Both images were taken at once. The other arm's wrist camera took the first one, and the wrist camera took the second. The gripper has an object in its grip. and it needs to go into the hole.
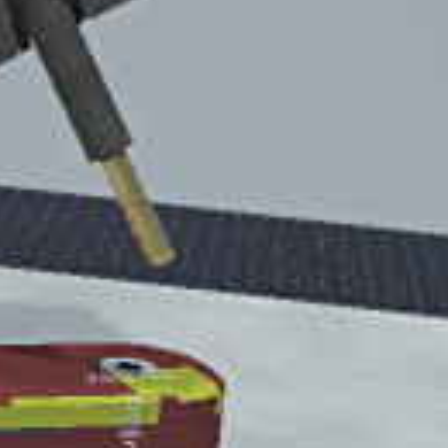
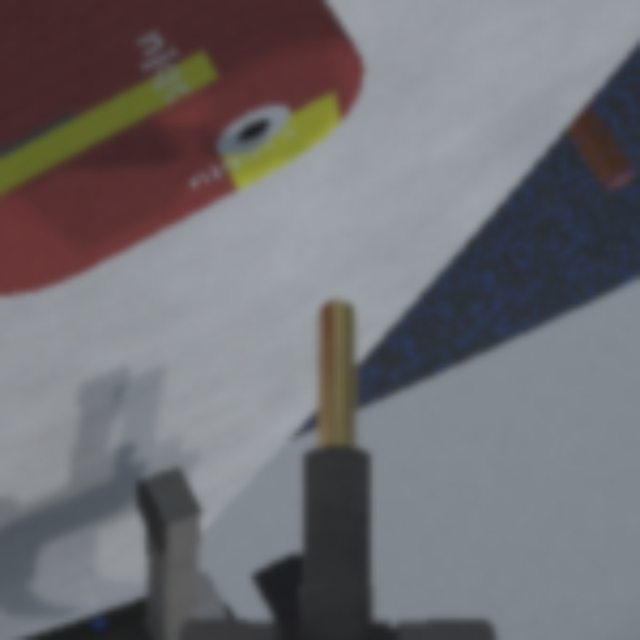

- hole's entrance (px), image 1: (128, 366)
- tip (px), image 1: (163, 262)
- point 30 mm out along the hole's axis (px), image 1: (148, 174)
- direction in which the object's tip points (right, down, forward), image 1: [0.43, 0.89, 0.16]
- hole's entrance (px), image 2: (253, 130)
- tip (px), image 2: (337, 304)
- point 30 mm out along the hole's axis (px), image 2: (391, 365)
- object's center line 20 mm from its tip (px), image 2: (337, 474)
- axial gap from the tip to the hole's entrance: 19.0 mm
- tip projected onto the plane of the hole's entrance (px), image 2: (257, 167)
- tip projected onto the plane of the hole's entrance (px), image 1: (150, 386)

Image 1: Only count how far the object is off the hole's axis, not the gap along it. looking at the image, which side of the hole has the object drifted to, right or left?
right

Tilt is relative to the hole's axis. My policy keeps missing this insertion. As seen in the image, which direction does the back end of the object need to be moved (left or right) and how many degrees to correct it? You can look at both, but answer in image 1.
Right, 30.4 degrees

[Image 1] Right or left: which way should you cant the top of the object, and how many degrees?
Right, 30.4 degrees

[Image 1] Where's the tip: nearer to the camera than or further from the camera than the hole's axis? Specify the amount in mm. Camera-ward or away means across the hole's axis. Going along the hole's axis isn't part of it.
9.8 mm nearer

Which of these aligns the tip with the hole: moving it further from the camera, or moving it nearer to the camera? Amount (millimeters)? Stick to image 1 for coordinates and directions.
9.8 mm further
